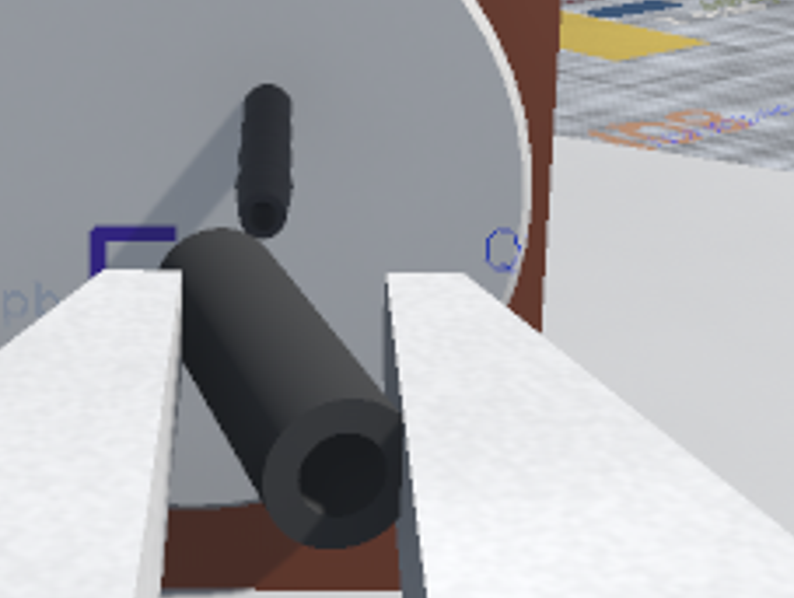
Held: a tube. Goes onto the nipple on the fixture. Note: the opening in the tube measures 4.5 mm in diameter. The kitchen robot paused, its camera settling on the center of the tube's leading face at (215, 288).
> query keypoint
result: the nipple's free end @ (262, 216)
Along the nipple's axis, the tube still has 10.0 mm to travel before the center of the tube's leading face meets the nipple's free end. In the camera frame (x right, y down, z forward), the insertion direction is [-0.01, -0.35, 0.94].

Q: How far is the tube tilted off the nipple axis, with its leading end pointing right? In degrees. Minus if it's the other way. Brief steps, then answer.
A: Leading end at (215, 288)
20 mm back along its center line: (303, 417)
If it were straight, that would be at (200, 421)
The difference has a component of 102.6 px right
At about 19.54 px/mm, that's 102.6 / 19.54 = 5.3 mm
Its back end leans asin(5.3 / 20) = 15° that way, so its leading end points left
So: -15
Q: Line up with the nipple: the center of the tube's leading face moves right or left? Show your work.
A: Leading end at (215, 288), nipple at (262, 216)
Gap along the axis ≈ 10.0 mm
Pushed straight on, it lands at (221, 237)
Its miss has a component of 39.4 px left
Scale that way ≈ 15.07 px/mm
Offset = 39.4 / 15.07 = 2.6 mm
So: right
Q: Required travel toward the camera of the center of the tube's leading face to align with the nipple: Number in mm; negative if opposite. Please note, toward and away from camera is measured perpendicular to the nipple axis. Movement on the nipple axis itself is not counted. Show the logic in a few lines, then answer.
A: Leading end at (215, 288), nipple at (262, 216)
Gap along the axis ≈ 10.0 mm
Pushed straight on, it lands at (221, 237)
Its miss has a component of 24.2 px away from the camera
Scale that way ≈ 14.34 px/mm
Offset = 24.2 / 14.34 = 1.7 mm
So: 1.7
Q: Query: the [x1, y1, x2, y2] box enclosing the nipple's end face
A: [239, 193, 286, 238]
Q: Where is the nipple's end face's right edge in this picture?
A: (286, 218)
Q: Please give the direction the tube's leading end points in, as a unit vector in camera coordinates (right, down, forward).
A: [-0.27, -0.35, 0.90]
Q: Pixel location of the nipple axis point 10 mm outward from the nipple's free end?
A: (260, 265)
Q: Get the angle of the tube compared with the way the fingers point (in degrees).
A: 16°
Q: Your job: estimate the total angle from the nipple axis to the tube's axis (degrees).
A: 15°
